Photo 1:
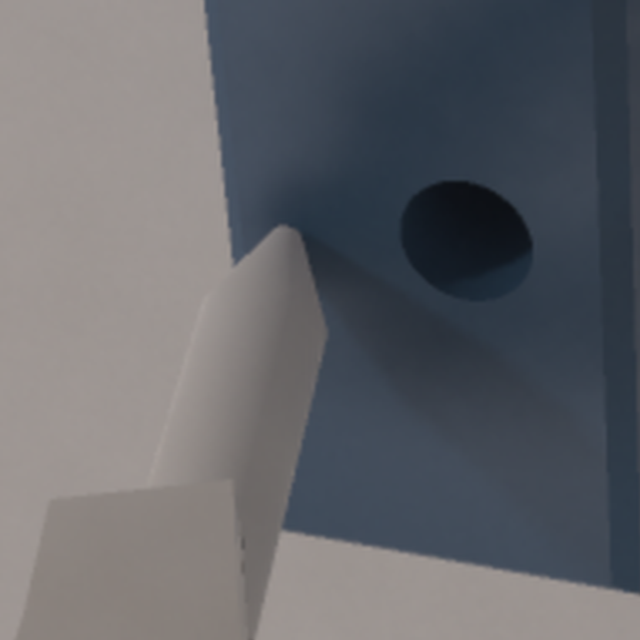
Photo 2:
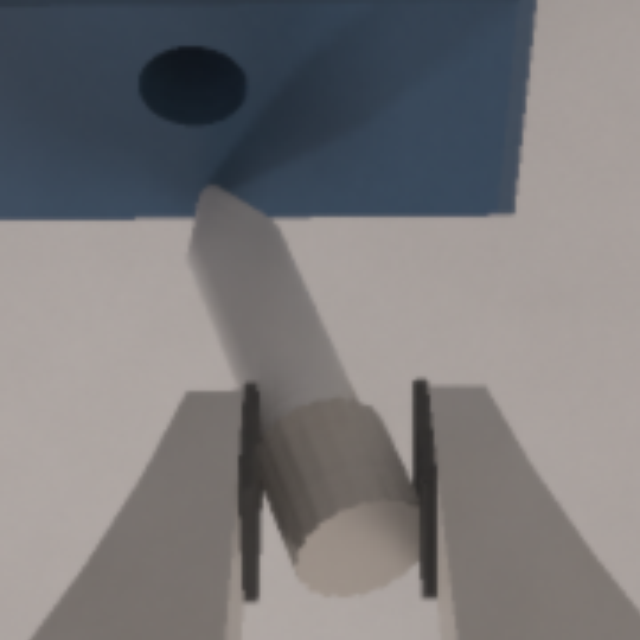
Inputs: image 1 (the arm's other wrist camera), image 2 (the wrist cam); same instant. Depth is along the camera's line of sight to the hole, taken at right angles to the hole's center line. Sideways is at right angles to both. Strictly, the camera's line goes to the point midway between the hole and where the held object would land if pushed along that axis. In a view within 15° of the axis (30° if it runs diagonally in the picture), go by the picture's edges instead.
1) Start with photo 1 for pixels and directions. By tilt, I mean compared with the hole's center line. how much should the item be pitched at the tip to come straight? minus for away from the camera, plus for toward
-12°
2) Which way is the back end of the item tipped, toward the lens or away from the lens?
Away from the lens
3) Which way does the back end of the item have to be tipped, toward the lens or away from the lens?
Toward the lens
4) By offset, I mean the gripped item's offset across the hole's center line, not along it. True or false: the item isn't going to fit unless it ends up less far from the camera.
True
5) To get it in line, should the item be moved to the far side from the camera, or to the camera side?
To the camera side, 7 mm.
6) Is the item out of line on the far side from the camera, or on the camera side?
On the far side from the camera, 7 mm.
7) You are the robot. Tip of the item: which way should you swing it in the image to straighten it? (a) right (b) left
a
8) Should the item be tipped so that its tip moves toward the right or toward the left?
Its tip should move toward the right.
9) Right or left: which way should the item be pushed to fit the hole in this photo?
It should be pushed to the right.
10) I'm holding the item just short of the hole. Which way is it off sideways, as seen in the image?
Left.
